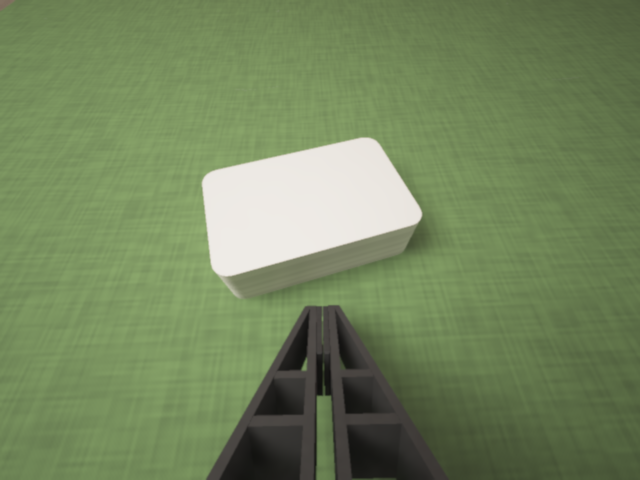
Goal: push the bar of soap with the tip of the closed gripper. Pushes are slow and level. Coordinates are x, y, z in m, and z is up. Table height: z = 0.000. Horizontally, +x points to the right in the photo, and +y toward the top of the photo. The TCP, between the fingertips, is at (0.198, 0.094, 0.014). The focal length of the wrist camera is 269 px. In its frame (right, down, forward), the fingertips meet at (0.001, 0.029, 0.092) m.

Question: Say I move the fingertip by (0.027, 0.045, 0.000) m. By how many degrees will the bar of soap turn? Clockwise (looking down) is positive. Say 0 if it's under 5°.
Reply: -21

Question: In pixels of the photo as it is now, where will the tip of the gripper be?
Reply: (385, 217)

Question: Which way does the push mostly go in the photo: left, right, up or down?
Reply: up

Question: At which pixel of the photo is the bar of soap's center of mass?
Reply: (308, 213)

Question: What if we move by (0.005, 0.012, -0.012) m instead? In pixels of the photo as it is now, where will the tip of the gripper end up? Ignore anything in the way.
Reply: (335, 300)

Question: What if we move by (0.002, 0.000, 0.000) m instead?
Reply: (327, 324)

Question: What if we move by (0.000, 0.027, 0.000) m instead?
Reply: (322, 254)
